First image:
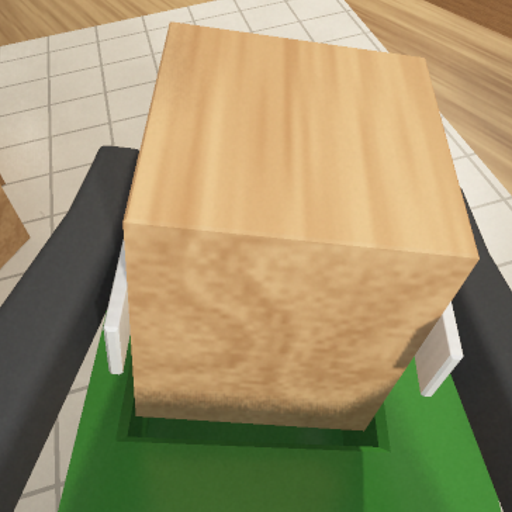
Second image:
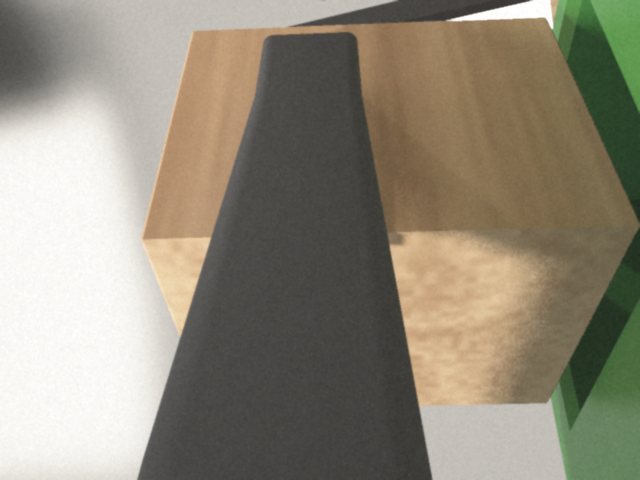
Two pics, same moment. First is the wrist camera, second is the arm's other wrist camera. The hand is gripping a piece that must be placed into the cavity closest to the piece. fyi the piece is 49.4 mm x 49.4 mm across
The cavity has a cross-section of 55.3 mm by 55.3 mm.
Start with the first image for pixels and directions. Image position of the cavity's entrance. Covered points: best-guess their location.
[258, 331]

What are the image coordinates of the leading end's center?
[255, 325]

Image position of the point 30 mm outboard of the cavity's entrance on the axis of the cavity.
[270, 251]

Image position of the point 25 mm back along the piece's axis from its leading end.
[270, 263]

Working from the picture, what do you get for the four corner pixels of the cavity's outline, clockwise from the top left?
[161, 241], [357, 255], [380, 443], [126, 432]

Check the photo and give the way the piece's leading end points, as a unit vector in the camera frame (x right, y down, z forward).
[-0.16, 0.64, 0.75]

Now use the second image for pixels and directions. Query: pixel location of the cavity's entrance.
[572, 205]

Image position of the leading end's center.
[548, 214]

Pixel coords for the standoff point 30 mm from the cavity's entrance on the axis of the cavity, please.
[404, 208]

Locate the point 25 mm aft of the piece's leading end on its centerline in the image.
[409, 218]

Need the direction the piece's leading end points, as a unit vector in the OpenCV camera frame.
[1.00, -0.03, -0.03]

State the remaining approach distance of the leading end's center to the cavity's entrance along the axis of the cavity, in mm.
4.2 mm

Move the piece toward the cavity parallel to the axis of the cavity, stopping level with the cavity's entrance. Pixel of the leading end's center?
[572, 214]

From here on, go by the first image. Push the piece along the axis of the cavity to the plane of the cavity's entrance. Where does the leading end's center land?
[254, 335]

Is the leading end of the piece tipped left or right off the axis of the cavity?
Left

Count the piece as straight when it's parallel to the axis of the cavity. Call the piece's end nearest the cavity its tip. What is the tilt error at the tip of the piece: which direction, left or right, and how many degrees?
Left, 3°

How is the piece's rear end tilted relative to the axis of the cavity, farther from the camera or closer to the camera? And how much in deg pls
3° closer

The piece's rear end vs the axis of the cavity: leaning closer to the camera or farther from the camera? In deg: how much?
3° closer

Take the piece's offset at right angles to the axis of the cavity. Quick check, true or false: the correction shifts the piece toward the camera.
False

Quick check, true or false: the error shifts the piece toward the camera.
True

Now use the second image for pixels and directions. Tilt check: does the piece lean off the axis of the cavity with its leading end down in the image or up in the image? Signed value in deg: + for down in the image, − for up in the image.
-1

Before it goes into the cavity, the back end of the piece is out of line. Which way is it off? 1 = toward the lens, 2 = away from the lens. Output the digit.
1

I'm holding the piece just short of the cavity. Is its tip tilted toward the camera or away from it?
Away from the camera.
